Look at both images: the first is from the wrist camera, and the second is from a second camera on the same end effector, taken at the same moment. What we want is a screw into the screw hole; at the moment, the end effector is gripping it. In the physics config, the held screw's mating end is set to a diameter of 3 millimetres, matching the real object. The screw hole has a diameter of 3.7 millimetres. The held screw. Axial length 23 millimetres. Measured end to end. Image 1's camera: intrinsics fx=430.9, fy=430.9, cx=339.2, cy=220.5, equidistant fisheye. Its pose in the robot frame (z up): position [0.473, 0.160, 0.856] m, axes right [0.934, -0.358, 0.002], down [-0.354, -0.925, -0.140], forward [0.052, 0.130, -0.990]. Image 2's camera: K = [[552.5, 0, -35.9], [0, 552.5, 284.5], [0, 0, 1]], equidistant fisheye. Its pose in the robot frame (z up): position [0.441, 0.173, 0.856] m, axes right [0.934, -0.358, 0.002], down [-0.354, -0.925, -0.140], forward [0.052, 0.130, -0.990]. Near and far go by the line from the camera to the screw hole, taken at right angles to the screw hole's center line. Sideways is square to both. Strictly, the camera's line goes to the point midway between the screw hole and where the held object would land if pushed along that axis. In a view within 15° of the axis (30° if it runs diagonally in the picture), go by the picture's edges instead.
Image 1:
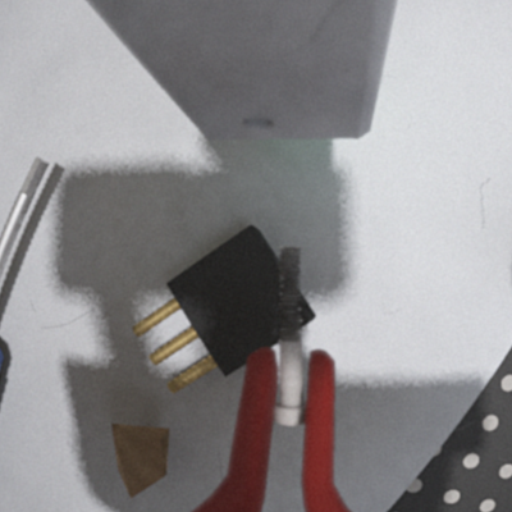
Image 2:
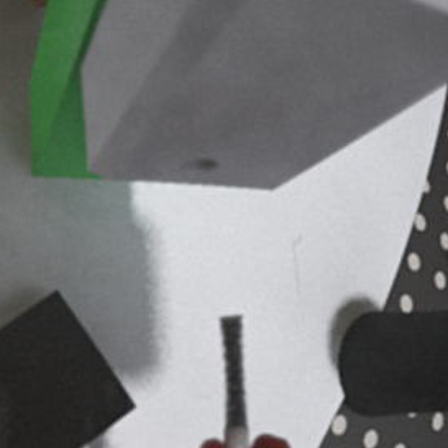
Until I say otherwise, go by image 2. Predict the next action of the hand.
Tilt the screw's tail end 3° left, pivoting on its tip. Shift the screw 2.2 mm left and 5.0 mm closer to the camera. Then guide it straight in.

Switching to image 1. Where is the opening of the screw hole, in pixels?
(258, 123)

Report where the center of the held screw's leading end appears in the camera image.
(289, 247)

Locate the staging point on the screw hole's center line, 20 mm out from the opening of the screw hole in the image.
(251, 281)

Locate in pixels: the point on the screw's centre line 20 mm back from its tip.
(292, 401)

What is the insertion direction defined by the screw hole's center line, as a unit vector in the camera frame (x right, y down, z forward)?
[0.01, -0.99, 0.14]

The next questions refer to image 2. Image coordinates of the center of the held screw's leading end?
(230, 316)

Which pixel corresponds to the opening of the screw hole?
(199, 166)

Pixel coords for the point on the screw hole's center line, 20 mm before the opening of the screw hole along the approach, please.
(211, 358)

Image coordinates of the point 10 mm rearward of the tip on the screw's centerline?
(235, 408)

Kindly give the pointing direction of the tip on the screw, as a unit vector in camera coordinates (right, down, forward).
[-0.02, -0.98, 0.18]

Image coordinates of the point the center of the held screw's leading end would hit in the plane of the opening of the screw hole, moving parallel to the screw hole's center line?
(220, 179)

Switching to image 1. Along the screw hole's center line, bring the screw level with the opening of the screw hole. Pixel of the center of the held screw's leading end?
(293, 132)

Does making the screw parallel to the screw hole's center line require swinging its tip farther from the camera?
No

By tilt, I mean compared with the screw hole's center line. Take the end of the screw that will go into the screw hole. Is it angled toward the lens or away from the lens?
Away from the lens
